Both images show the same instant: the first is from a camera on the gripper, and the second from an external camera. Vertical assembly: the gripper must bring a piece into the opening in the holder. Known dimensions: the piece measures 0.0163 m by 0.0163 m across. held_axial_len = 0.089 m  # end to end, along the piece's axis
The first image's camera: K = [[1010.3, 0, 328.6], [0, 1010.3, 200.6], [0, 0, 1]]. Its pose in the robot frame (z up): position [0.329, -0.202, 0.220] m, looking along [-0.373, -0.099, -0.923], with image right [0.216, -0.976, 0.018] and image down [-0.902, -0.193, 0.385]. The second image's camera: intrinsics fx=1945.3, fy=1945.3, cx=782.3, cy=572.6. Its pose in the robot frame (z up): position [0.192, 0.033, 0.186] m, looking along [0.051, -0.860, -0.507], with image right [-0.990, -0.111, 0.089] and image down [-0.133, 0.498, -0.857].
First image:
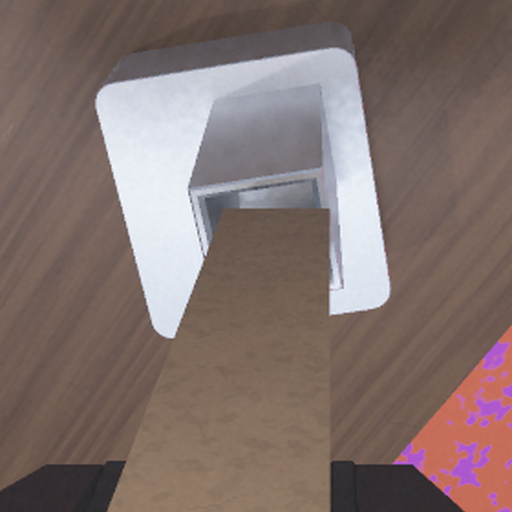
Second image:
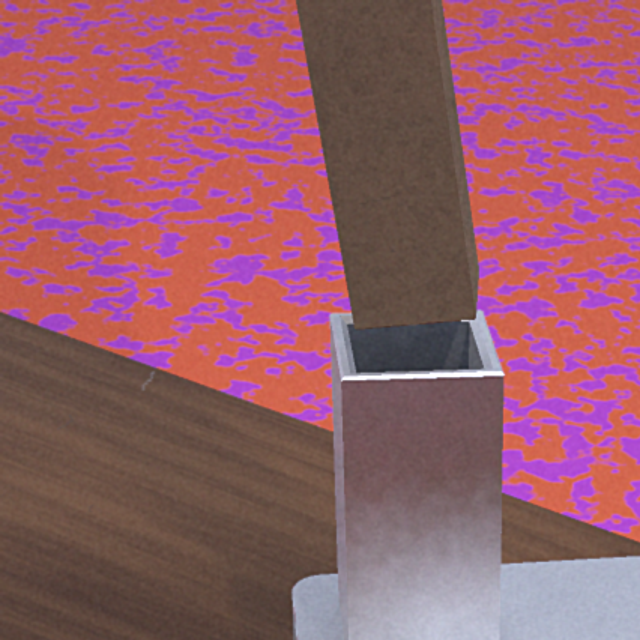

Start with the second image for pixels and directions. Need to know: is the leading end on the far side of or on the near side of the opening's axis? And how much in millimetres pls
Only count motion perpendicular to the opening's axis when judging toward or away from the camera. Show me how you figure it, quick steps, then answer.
The second image: leading end at (419, 301), opening at (415, 341)
The first image: leading end at (277, 257), opening at (267, 240)
Let g be the gap along the axis, d the offset away from the second image's camera, and s the offset to the right in the second image
s ≈ 0.6 mm
In the second image it looks 5.6 mm out along the axis: 0.91 g + 0.41 d = 5.6
In the first image it looks 1.8 mm across the axis (right is positive): 0.99 d + 0.16 s = 1.8
Solving: g = 5.4 mm, d = 1.7 mm
Answer: Far side, 1.7 mm
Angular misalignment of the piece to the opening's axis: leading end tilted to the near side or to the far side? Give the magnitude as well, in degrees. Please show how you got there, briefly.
If it were straight, the piece would be seen about 67° from end-on
It's seen about 66° from end-on
Its rear end leans 67 - 66 = 1° to the near side, so its leading end points to the far side
Answer: Far side, 1°
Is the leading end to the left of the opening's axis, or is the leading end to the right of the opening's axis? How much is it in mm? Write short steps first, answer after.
Leading end at (419, 301), opening at (415, 341)
Gap along the axis ≈ 5.3 mm
Pushed straight in, it lands at (419, 336)
Its miss has a component of 4.3 px right
Scale that way ≈ 7.29 px/mm
Offset = 4.3 / 7.29 = 0.6 mm
Answer: Right, 0.6 mm
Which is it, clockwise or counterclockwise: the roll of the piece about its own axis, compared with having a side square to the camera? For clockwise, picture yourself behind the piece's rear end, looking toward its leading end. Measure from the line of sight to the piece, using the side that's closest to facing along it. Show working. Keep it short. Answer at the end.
Across its leading end, its midline runs from (359, 306) to (478, 296)
Square to the camera, that would run from (359, 308) to (478, 293)
So it's rolled about 7° clockwise
Answer: Clockwise
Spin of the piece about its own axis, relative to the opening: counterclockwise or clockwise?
Clockwise
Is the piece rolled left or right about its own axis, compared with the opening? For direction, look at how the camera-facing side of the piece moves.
Left
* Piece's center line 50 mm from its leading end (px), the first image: (254, 400)
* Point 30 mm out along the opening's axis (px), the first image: (258, 335)
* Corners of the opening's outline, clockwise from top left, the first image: (203, 200), (311, 183), (328, 279), (225, 295)
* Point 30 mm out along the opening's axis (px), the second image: (413, 132)
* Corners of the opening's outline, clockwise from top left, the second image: (346, 318), (469, 315), (485, 366), (356, 370)
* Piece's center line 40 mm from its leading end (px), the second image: (373, 13)
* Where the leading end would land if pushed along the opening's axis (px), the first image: (278, 243)
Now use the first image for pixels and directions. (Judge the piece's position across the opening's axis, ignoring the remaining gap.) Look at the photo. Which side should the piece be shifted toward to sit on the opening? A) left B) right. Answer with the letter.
A
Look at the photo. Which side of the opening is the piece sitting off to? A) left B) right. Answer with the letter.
B
